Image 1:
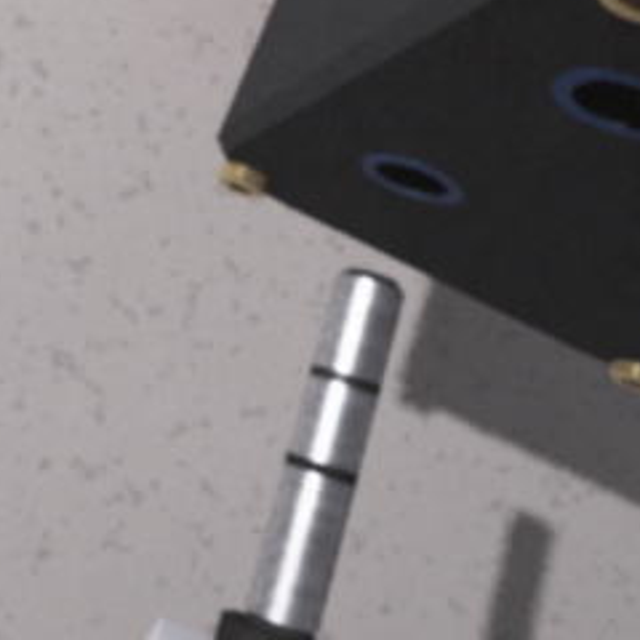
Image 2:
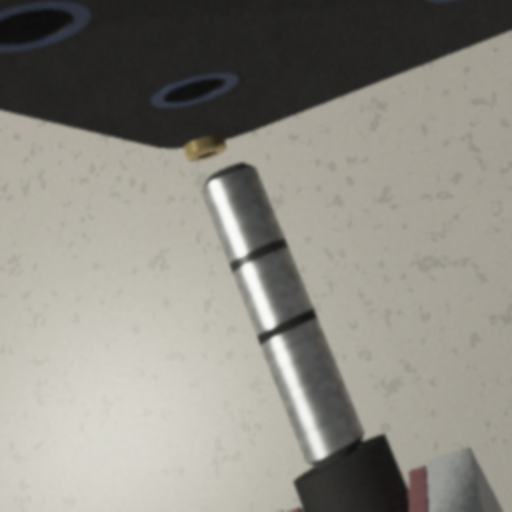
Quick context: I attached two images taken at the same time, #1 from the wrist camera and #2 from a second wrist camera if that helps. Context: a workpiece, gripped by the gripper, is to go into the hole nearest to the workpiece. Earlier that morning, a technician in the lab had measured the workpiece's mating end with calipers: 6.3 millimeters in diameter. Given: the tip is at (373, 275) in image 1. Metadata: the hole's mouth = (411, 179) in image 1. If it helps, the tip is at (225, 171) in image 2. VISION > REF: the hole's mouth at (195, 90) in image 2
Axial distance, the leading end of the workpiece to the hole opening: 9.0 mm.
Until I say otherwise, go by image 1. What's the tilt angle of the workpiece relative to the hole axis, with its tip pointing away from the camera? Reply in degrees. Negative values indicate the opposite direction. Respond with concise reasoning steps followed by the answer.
If it were straight, the workpiece would be seen about 76° from end-on
It's seen about 82° from end-on
Its rear end leans 82 - 76 = 6° away from the camera, so its tip points towards the camera
So: -6
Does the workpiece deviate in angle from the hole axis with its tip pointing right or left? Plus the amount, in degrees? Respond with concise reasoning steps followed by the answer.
Tip at (373, 275)
20 mm back along its center line: (312, 505)
If it were straight, that would be at (295, 498)
The difference has a component of 17.8 px right
At about 12.2 px/mm, that's 17.8 / 12.2 = 1.5 mm
Its rear end leans asin(1.5 / 20) = 4° that way, so its tip points left
So: 4° left
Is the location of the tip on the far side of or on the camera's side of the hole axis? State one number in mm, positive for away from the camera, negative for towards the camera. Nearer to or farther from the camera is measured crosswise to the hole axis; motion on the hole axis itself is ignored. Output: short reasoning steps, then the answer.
Image 1: tip at (373, 275), hole at (411, 179)
Image 2: tip at (225, 171), hole at (195, 90)
Let g be the gap along the axis, d the offset away from image 1's camera, and s the offset to the right in image 1
s ≈ -0.4 mm
In image 1 it looks 9.2 mm out along the axis: 0.95 g + 0.32 d = 9.2
In image 2 it looks 1.0 mm across the axis (right is positive): 0.67 d + 0.74 s = 1.0
Solving: g = 9.0 mm, d = 1.9 mm
So: 1.9
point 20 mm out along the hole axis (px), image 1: (338, 392)
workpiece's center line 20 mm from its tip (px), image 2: (299, 355)
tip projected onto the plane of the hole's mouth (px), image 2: (204, 92)
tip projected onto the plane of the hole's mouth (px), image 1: (404, 184)
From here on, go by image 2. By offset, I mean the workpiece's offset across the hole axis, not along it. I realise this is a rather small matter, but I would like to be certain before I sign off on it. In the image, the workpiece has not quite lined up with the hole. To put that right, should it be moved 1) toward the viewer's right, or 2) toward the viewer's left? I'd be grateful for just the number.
2
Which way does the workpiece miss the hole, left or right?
right
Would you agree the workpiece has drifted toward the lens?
No
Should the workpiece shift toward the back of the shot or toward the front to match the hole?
Toward the front
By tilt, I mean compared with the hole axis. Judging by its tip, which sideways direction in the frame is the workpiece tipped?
Left
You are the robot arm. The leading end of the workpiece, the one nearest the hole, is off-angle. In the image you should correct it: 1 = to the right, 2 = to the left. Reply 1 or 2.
1
